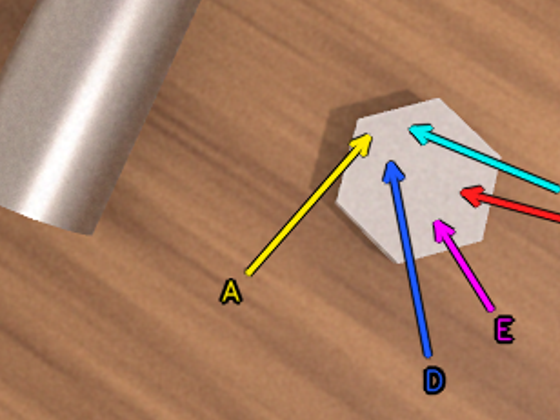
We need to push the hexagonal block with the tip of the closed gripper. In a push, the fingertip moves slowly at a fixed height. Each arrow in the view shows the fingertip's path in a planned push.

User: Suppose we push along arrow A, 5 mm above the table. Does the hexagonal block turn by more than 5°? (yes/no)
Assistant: yes
